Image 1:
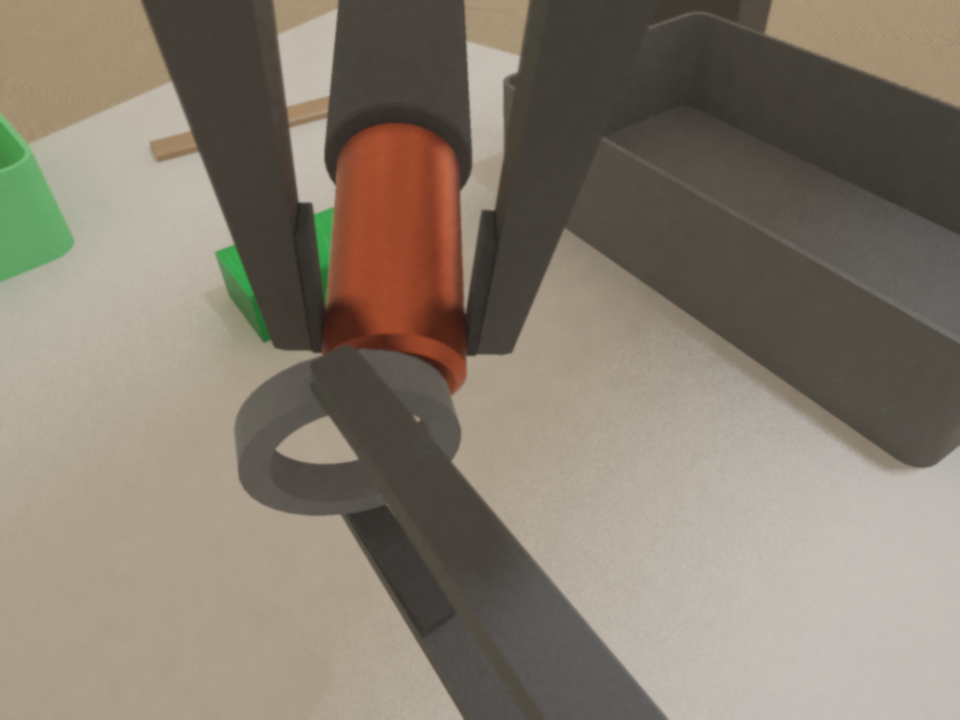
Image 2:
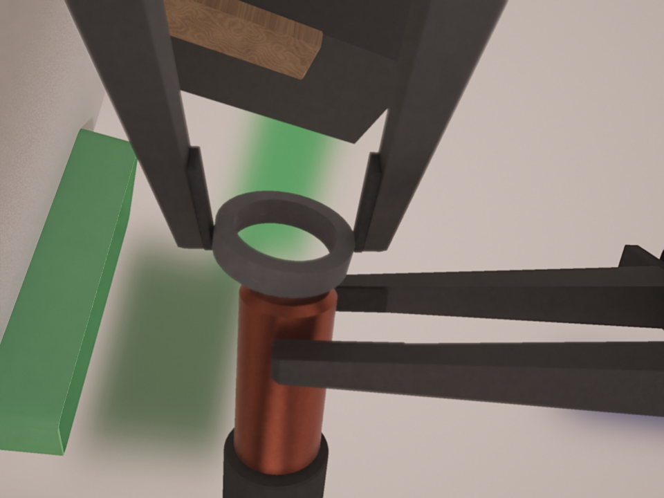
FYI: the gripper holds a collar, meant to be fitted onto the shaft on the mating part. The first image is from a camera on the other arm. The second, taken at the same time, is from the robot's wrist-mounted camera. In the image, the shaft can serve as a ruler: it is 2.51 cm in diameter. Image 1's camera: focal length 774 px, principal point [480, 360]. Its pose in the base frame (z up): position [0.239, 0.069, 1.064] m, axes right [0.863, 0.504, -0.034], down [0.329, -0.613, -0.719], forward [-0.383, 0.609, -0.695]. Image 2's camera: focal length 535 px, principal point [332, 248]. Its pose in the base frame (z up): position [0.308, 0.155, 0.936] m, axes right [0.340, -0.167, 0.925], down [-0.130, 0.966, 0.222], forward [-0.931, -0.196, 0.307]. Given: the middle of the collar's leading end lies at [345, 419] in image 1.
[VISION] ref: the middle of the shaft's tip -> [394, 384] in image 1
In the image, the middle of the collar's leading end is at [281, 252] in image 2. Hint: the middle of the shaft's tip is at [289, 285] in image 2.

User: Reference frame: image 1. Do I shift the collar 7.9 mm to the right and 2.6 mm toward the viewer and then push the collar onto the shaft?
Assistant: Not yet. Tilt the collar's rear end 12 degrees to the left and 7 degrees away from the viewer, pivoting on its leading end. Then make that move, and slide it straight on.
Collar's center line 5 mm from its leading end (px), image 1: [350, 443]
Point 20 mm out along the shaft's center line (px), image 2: [294, 211]
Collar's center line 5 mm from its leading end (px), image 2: [285, 237]
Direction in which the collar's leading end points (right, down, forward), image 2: [-0.22, 0.79, 0.57]
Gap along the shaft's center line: 5.5 mm
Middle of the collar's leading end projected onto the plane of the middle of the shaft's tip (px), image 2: [280, 271]
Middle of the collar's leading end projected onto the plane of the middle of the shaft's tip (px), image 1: [347, 390]

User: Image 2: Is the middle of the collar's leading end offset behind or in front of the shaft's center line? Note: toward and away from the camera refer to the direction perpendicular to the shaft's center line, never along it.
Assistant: Behind

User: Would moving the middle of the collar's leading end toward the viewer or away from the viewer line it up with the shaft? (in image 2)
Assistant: Toward
